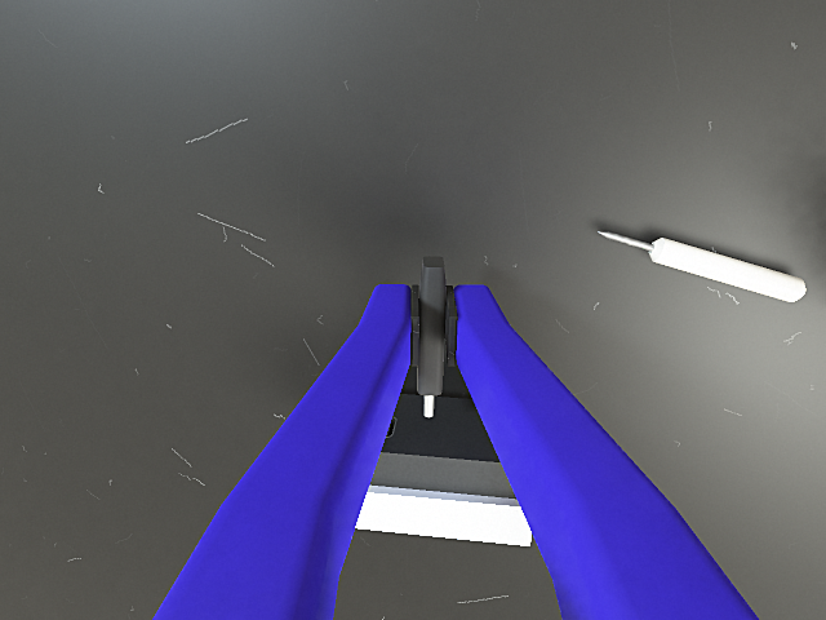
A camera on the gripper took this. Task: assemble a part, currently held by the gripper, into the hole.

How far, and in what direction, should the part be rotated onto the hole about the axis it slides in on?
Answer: 7 degrees clockwise
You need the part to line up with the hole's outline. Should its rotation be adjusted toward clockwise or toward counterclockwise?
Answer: It should be adjusted toward clockwise.
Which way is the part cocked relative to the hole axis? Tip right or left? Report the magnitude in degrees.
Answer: left, 1°
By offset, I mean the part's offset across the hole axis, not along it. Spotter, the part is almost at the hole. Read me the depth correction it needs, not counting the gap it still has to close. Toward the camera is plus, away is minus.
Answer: -3.2 mm
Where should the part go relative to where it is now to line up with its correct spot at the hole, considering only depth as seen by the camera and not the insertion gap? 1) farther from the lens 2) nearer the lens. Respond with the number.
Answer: 1
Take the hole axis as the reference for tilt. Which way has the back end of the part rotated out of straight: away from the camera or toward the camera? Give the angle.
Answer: Away from the camera, 3°
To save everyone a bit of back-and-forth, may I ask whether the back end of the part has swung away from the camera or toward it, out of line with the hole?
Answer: Away
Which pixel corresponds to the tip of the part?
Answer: [428, 409]
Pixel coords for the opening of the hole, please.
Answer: [388, 426]
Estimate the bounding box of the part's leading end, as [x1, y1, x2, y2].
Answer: [423, 401, 433, 418]
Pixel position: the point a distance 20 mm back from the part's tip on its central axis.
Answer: [431, 334]
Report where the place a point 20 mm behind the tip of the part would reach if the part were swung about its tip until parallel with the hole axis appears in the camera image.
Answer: [430, 336]
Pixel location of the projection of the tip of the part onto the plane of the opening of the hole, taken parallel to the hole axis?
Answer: [427, 434]
